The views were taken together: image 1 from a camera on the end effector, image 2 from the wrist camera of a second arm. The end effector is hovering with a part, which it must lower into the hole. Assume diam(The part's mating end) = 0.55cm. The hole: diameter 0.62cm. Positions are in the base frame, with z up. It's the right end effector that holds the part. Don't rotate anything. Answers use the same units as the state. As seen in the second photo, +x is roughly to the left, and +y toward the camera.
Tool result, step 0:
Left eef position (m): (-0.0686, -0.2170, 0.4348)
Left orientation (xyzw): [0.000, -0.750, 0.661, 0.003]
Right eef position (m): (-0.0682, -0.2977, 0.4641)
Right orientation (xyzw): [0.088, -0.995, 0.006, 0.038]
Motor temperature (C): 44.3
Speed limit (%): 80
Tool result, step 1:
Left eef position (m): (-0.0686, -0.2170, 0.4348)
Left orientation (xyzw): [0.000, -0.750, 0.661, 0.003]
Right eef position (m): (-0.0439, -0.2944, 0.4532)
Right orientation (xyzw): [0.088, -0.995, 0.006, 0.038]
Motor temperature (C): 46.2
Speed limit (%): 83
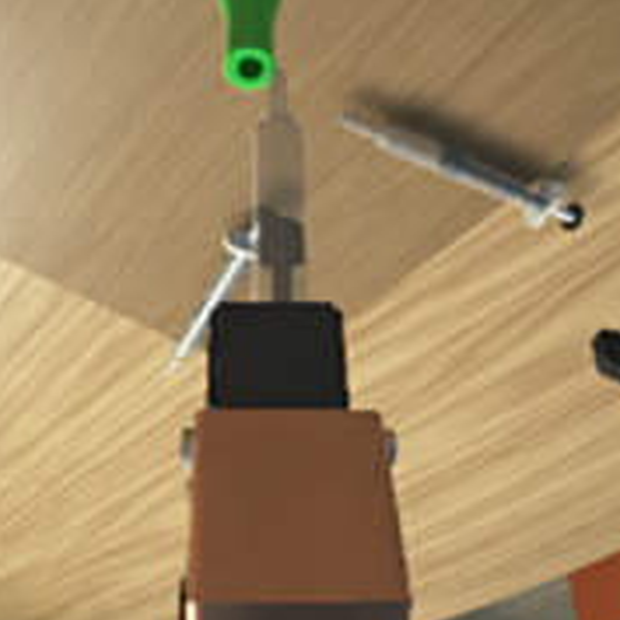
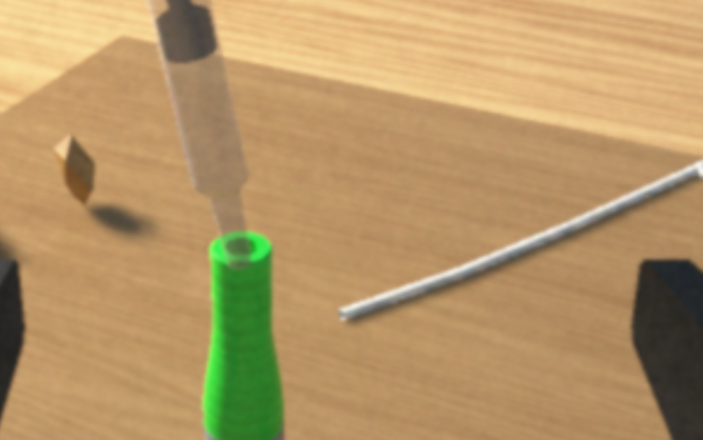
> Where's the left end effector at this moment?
(-0.0686, -0.2170, 0.4348)
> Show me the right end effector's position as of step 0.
(-0.0682, -0.2977, 0.4641)
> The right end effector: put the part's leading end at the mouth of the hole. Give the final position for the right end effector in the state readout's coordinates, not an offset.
(-0.0440, -0.3004, 0.4527)
